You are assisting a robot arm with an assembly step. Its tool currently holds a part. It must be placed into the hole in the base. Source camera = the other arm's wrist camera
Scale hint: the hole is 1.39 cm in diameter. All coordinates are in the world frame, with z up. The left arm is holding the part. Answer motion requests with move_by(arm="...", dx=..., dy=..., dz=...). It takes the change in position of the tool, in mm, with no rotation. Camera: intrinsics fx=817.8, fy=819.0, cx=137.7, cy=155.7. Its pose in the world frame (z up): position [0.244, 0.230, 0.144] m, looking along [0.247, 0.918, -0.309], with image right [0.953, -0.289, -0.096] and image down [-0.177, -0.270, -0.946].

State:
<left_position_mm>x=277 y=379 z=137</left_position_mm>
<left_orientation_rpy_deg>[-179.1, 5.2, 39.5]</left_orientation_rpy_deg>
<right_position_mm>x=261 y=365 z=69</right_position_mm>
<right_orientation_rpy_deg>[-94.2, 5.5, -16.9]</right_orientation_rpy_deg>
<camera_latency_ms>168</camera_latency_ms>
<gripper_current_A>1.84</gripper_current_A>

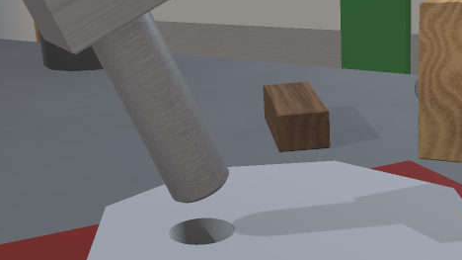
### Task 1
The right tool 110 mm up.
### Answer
move_by(arm="right", dx=0, dy=0, dz=110)
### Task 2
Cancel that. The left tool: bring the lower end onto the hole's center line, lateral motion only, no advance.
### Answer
move_by(arm="left", dx=-1, dy=0, dz=0)
